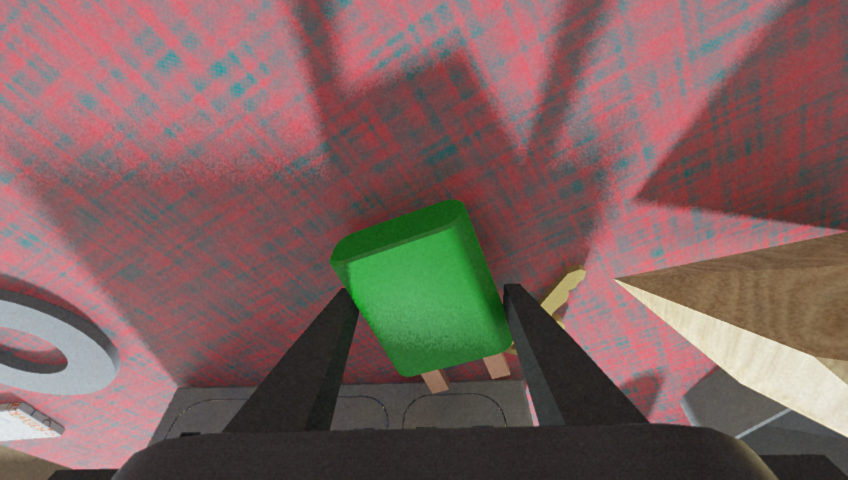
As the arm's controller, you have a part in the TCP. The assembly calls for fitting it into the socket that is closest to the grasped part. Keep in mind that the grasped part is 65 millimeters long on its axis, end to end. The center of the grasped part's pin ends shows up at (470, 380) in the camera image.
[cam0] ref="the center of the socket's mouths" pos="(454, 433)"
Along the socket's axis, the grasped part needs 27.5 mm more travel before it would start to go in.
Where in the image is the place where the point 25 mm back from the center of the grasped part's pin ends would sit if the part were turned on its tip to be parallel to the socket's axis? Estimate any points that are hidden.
(474, 336)
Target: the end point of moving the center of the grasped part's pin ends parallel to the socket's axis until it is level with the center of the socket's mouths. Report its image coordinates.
(467, 418)
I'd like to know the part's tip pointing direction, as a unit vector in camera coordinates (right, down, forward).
[0.37, 0.80, 0.47]
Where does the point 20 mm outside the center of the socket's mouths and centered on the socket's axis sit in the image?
(456, 407)
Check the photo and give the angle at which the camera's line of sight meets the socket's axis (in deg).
24
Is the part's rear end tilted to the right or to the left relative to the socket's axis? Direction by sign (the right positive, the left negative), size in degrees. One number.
-21
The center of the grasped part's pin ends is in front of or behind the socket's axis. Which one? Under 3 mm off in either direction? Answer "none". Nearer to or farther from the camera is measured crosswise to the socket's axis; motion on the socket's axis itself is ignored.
behind
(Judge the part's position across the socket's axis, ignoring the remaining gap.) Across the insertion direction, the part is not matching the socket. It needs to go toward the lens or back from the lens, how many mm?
Toward the lens, 6.6 mm.
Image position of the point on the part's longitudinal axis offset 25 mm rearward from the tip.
(445, 331)
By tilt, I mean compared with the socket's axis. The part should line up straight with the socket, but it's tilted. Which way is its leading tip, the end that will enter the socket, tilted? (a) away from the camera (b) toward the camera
b
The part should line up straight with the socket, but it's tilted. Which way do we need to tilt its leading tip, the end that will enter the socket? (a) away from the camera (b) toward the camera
a
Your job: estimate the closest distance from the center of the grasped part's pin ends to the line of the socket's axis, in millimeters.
7.9
